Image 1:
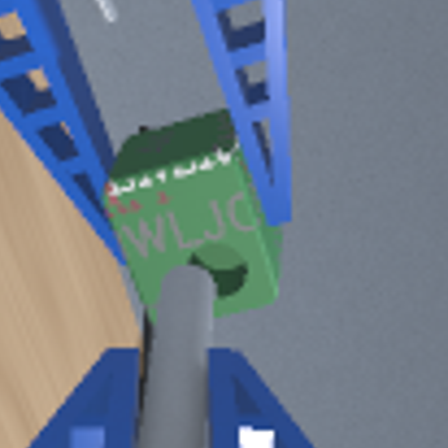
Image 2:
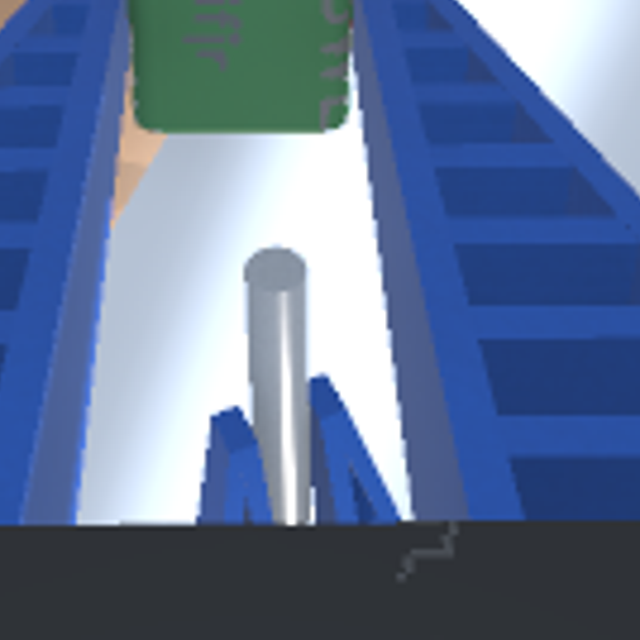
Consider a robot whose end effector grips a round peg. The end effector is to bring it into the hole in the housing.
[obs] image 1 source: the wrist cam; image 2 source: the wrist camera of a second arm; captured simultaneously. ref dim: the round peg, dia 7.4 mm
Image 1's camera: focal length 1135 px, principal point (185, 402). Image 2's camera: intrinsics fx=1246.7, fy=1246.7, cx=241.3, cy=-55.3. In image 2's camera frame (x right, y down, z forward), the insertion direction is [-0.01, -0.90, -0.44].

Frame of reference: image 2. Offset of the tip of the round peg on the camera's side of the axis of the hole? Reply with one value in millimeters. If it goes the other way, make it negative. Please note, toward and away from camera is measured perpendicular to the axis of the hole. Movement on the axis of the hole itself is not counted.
+10
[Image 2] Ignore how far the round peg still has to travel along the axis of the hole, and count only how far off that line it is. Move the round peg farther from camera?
Yes
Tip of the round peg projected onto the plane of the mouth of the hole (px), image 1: (205, 214)
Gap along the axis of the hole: 25 mm
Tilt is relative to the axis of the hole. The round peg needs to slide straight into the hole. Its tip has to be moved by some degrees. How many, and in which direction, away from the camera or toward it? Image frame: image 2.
4 degrees, away from the camera.
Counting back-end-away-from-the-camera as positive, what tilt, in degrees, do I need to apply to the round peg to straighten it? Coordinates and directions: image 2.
-4 degrees
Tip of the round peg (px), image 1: (188, 287)
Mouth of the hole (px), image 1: (216, 271)
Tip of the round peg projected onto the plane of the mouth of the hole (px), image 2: (277, 88)
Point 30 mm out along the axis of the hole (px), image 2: (263, 249)
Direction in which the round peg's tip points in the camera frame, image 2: [-0.04, -0.87, -0.50]
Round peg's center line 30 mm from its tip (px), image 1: (173, 420)
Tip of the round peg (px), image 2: (275, 269)
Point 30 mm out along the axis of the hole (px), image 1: (198, 368)
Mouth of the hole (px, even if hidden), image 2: (264, 42)
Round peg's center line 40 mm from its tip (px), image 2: (282, 491)
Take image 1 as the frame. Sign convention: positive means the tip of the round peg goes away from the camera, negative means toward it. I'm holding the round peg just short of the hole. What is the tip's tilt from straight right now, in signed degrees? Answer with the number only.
-3
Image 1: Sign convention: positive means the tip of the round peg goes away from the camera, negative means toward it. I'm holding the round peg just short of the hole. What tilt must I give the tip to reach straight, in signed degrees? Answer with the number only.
3
